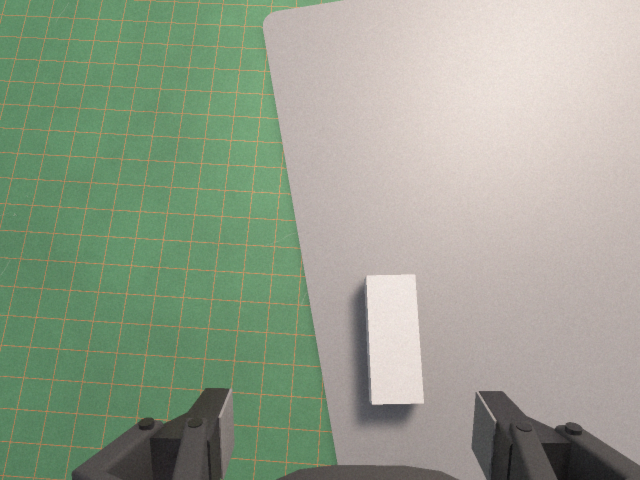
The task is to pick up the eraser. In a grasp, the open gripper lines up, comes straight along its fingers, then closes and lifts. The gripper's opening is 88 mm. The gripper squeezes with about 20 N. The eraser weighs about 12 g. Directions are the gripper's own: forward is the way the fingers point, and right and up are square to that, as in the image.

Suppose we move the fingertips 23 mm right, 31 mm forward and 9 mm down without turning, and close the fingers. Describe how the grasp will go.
It's held firmly, and lifts cleanly.
